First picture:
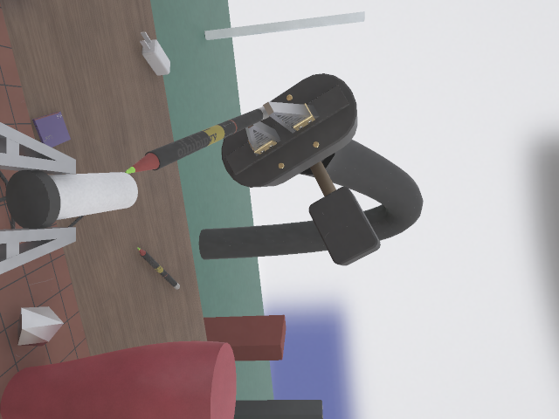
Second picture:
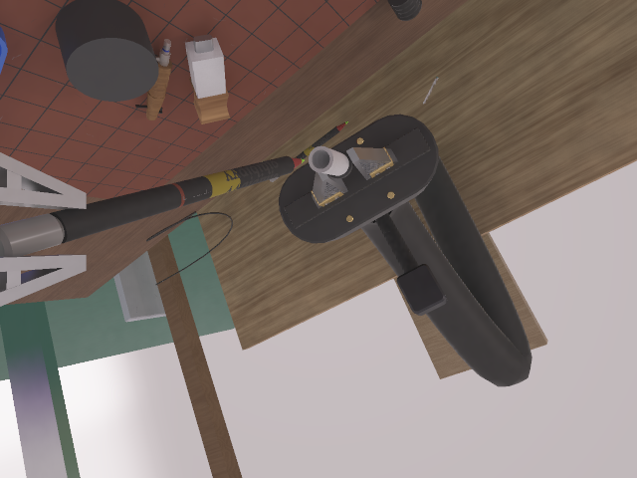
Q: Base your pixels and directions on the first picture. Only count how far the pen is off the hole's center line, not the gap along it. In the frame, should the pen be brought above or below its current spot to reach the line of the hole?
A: Below

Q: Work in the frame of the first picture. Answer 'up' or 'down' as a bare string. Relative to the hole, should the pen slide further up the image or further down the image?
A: down

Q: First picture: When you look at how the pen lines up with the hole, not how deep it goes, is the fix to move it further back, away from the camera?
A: No

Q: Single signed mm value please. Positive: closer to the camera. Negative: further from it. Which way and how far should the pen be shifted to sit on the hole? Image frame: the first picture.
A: 2.6

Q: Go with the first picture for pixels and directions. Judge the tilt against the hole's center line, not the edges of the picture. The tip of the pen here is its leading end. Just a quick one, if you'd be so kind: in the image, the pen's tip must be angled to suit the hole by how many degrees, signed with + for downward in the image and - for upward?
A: -16°

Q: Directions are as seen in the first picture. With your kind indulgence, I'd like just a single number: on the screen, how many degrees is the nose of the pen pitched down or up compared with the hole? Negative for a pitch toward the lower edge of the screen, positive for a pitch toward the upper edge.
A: -16°

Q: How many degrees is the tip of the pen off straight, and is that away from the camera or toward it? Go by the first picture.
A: 5°, away from the camera

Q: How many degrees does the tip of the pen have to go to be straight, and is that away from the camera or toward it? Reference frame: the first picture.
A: 5°, toward the camera

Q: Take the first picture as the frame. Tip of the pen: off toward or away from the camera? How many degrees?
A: Away, 5°
